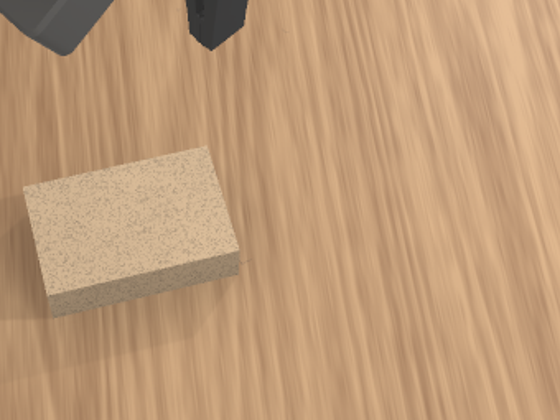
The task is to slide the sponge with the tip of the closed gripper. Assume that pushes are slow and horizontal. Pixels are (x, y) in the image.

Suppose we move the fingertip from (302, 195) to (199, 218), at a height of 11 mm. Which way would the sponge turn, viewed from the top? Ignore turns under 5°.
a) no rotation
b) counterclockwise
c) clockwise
a
